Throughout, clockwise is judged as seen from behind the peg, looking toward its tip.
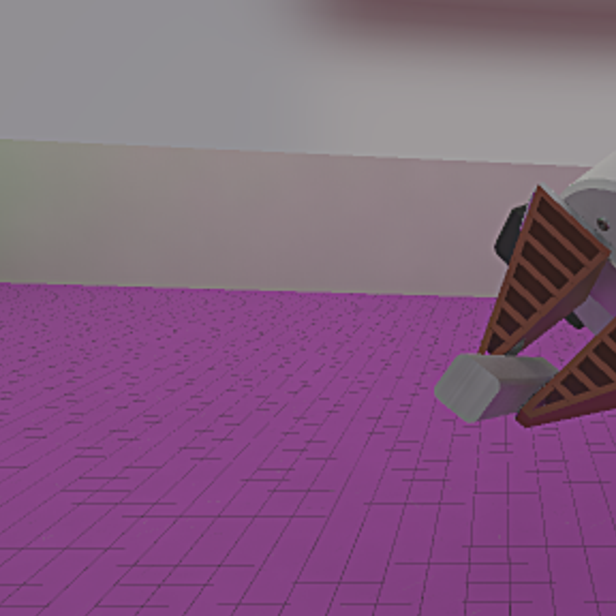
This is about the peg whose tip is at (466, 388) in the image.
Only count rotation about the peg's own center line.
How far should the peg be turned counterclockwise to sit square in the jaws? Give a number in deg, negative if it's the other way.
4.2
